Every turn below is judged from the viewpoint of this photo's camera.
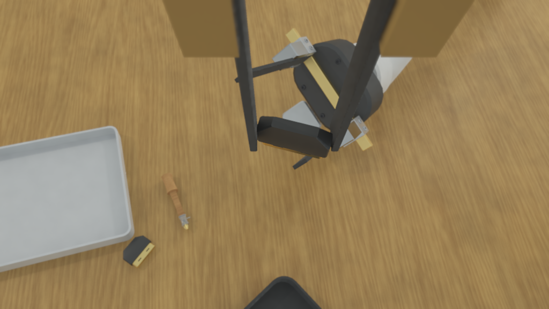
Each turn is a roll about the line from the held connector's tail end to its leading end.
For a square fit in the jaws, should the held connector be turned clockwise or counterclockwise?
Counterclockwise
